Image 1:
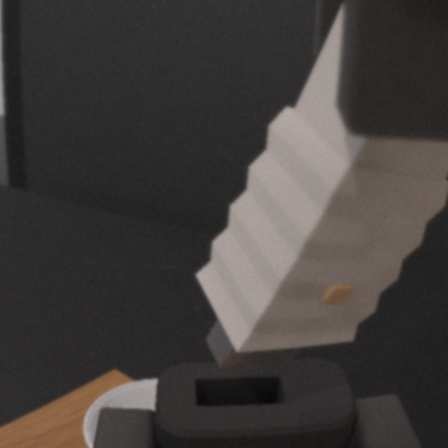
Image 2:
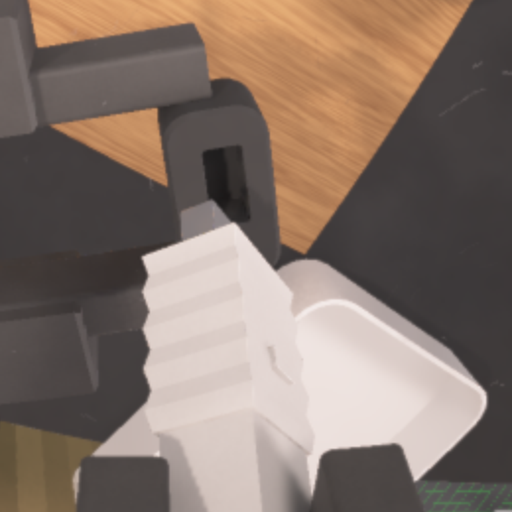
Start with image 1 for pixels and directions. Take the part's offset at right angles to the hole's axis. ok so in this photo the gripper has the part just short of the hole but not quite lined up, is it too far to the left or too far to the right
too far to the right

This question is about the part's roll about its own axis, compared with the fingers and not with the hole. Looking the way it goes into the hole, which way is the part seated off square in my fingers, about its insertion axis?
Counterclockwise

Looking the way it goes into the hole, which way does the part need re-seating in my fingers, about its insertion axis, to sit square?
Clockwise

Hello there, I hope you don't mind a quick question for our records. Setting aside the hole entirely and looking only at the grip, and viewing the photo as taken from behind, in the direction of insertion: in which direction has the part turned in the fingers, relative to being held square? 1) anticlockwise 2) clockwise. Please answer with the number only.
1

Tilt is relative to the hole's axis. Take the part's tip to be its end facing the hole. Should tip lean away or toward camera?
toward

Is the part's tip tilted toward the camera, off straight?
No.

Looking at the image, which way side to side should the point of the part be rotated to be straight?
Right

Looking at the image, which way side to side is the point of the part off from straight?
Left

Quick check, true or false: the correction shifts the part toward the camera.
False

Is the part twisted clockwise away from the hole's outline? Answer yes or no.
No

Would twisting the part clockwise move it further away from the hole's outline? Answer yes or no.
No
